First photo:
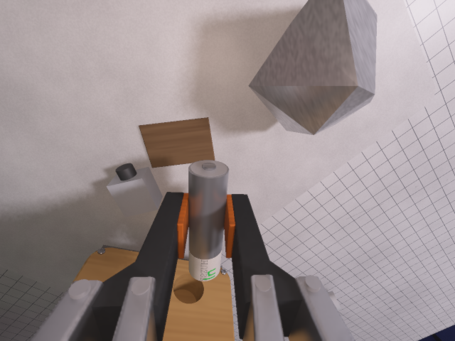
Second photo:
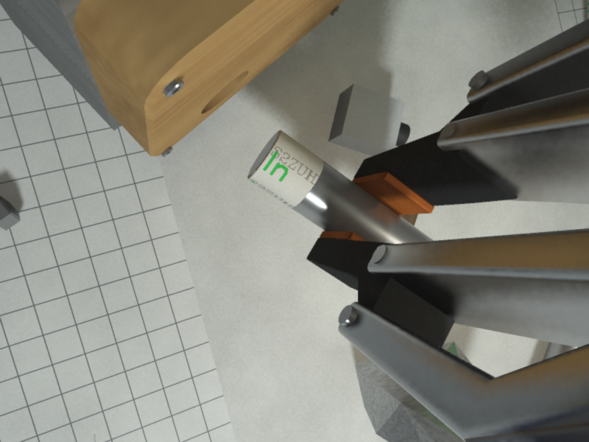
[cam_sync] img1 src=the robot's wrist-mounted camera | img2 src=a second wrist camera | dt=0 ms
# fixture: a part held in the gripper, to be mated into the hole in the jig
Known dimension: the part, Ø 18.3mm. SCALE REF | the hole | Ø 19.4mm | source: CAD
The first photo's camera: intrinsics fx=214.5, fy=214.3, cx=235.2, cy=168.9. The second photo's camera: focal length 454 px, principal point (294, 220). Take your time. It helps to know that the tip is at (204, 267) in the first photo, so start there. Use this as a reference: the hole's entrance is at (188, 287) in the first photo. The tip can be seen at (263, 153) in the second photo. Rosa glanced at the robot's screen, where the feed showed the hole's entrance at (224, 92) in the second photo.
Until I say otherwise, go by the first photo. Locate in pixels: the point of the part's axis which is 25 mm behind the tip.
(206, 234)
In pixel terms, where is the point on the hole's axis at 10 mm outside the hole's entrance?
(193, 277)
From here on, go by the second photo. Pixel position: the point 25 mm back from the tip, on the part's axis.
(326, 198)
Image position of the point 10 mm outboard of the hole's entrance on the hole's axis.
(246, 118)
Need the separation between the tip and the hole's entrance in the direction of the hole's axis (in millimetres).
21.4
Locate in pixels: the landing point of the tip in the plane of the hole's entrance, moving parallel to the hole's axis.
(216, 99)
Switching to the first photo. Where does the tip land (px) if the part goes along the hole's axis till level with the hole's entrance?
(194, 289)
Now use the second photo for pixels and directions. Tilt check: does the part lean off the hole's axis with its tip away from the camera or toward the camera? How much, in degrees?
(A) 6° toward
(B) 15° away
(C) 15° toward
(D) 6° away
A
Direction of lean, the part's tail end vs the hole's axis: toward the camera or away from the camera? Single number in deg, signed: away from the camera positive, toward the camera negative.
6
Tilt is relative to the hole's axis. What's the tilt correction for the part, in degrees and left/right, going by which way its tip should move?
14° right
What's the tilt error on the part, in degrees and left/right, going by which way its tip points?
14° left
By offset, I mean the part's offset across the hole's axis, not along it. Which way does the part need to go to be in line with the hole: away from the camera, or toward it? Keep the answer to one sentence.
It needs to go away from the camera.
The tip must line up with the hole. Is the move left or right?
Right
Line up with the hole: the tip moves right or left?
Right
